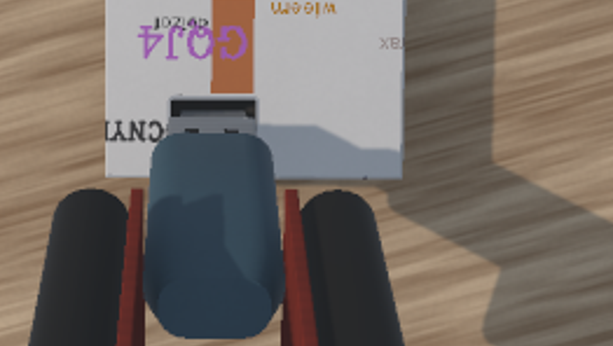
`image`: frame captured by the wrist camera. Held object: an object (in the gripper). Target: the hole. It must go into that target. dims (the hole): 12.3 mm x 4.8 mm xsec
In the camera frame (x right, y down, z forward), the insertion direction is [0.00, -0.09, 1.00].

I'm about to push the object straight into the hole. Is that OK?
Not yet. Swing the object's back end 17 degrees toward the top of the picture, pivoting on its tip. Shift the object 1.6 mm toward the top of the picture. Then push it straight in.
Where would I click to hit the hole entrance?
[213, 115]
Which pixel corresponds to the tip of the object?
[211, 131]
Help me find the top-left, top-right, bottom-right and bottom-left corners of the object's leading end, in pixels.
[168, 116], [254, 116], [254, 146], [168, 146]
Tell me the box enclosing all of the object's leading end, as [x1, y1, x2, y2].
[168, 116, 254, 146]
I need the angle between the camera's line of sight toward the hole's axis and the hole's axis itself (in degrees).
4 degrees
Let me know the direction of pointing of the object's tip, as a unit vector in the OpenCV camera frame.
[0.00, -0.37, 0.93]
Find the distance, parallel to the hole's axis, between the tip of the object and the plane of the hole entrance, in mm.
Hard to tell from nearly end-on: roughly 0 to 22 mm. A side view would settle it.
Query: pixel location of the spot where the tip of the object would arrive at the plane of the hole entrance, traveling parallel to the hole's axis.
[210, 126]
